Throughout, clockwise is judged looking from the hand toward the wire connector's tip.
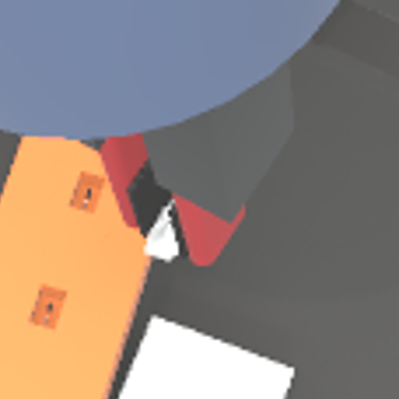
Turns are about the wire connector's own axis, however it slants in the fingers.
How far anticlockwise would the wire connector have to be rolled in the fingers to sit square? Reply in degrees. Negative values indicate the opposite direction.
-22
